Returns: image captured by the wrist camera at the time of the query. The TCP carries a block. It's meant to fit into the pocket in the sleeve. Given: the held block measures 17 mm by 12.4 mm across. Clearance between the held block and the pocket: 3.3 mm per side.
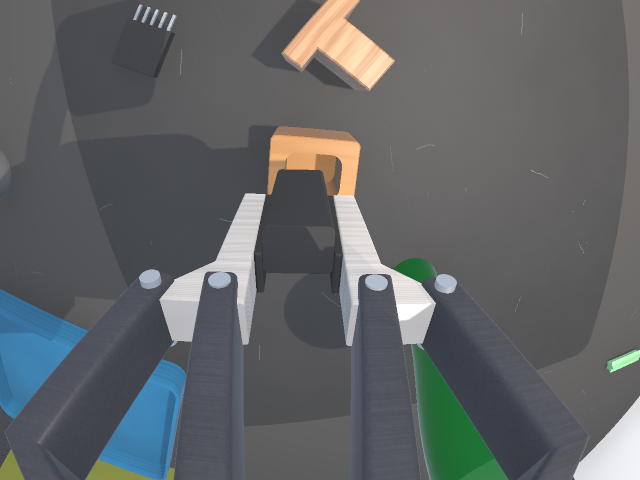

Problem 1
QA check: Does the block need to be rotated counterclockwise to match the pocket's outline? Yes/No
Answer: No
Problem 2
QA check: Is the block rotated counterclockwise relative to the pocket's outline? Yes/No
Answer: Yes
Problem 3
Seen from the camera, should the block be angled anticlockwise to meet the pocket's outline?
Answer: No
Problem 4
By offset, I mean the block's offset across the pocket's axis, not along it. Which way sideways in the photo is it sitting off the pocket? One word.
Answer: left
